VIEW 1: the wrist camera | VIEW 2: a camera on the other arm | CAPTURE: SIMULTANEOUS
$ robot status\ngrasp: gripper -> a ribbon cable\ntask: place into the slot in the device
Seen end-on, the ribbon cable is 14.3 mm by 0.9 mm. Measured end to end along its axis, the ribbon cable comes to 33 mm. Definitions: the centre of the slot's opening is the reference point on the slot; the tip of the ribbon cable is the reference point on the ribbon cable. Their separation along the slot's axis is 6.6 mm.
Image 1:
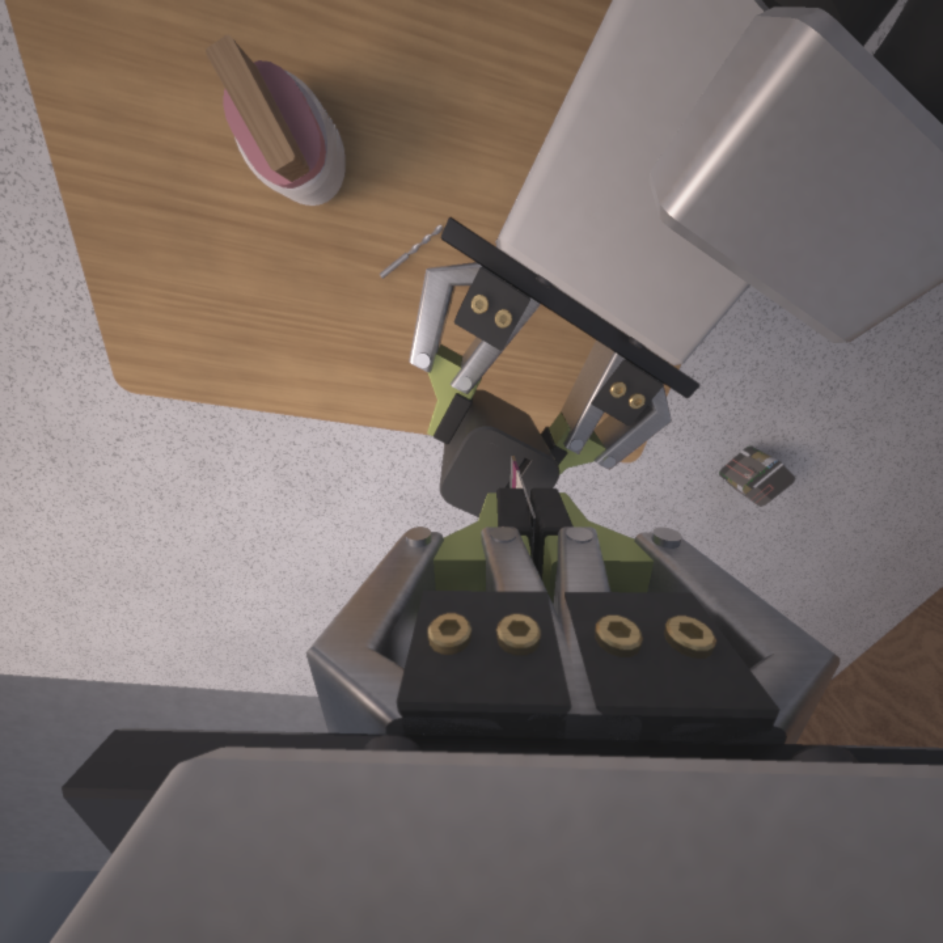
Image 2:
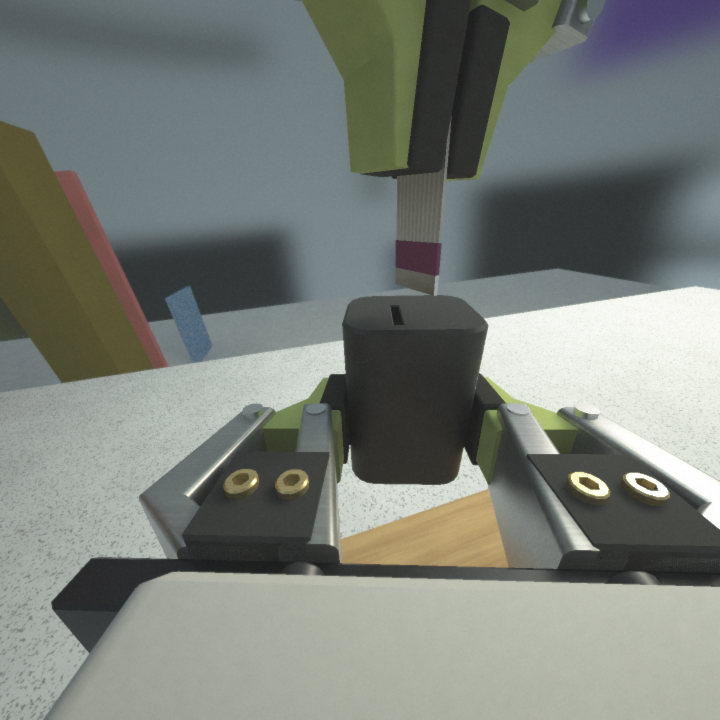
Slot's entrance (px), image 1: (515, 479)
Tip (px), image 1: (511, 477)
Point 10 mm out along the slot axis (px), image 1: (519, 494)
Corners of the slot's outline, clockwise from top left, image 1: (525, 458), (531, 461), (505, 498), (500, 496)
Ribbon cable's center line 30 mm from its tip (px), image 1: (530, 537)
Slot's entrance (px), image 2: (396, 314)
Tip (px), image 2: (414, 289)
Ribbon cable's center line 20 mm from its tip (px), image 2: (419, 184)
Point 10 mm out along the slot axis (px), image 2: (397, 272)
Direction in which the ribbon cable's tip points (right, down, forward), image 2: [0.05, 0.87, 0.48]
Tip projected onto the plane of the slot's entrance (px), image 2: (412, 316)
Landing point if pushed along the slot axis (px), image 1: (509, 467)
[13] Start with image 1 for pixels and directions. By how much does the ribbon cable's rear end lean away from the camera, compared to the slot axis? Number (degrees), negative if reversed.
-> 0.7
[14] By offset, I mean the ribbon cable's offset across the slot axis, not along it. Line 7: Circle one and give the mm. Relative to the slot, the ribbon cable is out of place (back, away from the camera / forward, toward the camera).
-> Forward, toward the camera, 4 mm
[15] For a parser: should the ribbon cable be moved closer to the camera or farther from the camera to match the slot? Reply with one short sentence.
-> It should be moved farther from the camera.
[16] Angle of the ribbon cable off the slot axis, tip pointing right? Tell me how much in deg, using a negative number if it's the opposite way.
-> -0.8
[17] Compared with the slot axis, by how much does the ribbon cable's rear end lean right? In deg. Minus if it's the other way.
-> 0.8
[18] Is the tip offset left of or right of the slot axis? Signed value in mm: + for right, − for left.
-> -1
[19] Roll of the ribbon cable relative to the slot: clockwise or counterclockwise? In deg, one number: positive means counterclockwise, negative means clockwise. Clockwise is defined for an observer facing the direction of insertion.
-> 30.2
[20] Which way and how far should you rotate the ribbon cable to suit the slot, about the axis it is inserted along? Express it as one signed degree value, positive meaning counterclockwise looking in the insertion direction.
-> -30.2°
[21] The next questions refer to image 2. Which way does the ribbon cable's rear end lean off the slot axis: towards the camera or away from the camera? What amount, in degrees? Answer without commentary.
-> Towards, 0.2°
